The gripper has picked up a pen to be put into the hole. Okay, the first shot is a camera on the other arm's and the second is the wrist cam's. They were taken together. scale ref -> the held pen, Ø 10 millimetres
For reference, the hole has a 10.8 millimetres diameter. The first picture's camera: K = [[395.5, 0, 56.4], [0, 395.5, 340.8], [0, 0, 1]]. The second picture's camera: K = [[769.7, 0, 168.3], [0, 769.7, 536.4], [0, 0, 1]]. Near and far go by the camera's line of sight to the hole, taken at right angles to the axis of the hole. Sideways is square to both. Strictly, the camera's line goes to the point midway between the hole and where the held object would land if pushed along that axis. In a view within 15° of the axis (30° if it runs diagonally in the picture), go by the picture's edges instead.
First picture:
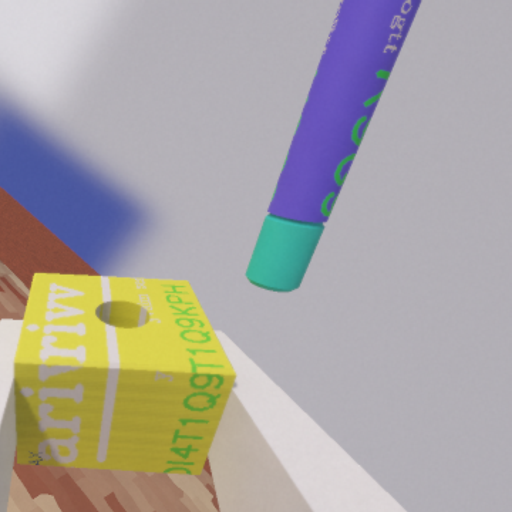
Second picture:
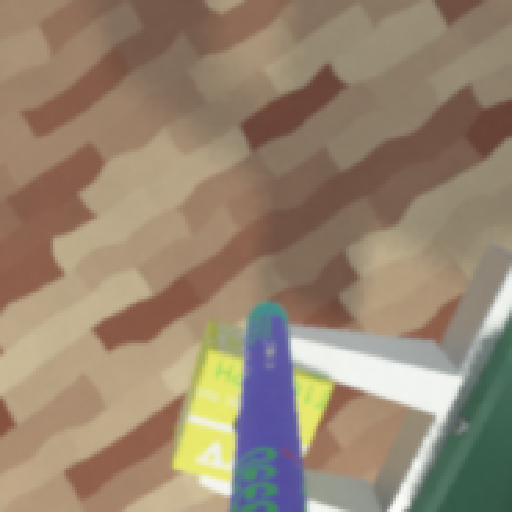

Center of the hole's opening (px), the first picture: x=122, y=313
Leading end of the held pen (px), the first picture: x=269, y=284
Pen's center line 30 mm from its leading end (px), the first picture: x=336, y=112
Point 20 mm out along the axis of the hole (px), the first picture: x=137, y=210
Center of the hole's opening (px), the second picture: x=252, y=425
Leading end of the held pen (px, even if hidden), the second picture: x=267, y=322
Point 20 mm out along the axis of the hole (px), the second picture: x=256, y=459
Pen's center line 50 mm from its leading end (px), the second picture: x=267, y=382
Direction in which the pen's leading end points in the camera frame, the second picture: [0.11, -0.47, 0.87]
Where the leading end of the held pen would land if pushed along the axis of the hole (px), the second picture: x=266, y=315
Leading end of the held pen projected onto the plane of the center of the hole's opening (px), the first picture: x=262, y=305
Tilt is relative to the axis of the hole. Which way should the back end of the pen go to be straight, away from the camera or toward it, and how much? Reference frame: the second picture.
Away from the camera, 5 degrees.
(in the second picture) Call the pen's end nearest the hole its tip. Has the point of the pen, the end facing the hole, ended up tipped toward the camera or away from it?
Away from it
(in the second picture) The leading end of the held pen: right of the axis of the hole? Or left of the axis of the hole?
Right
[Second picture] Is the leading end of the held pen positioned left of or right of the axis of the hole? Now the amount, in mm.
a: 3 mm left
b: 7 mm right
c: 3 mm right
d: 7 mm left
b
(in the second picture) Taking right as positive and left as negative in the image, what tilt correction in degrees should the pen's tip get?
-3°
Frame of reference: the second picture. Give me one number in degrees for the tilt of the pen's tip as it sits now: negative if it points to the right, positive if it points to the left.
-3°
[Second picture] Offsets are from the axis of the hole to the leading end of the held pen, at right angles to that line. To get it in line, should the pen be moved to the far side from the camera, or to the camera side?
To the far side from the camera, 29 mm.
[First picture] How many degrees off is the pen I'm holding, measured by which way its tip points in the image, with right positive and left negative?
-2°
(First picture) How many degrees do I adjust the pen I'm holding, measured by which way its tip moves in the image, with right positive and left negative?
2°
